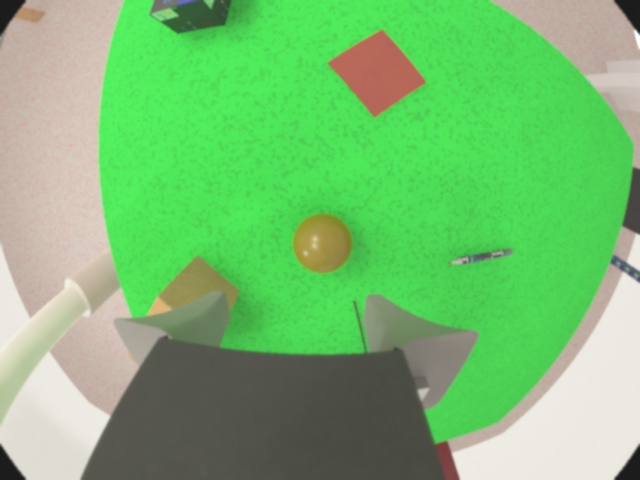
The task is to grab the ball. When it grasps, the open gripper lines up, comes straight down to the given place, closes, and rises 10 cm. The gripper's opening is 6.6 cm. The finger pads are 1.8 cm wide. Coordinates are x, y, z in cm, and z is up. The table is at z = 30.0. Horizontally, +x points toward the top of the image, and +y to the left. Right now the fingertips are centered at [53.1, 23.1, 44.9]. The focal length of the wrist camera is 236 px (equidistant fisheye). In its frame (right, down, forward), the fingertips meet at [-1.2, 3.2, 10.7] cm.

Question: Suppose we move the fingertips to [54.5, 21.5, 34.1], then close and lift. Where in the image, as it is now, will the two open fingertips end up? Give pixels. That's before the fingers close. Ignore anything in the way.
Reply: [284, 215] and [360, 216]

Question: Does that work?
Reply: No
